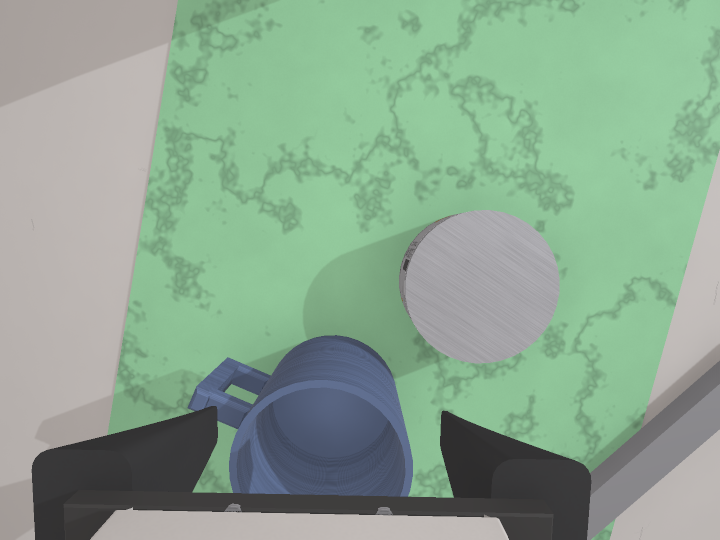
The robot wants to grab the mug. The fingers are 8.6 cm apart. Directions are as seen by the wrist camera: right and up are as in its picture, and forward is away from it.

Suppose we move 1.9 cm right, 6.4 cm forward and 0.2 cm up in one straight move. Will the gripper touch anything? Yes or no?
Yes

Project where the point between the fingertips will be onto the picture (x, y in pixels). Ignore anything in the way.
(372, 377)

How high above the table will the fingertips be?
4.0 cm

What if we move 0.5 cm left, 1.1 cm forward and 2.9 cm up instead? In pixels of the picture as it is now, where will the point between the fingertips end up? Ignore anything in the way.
(319, 346)
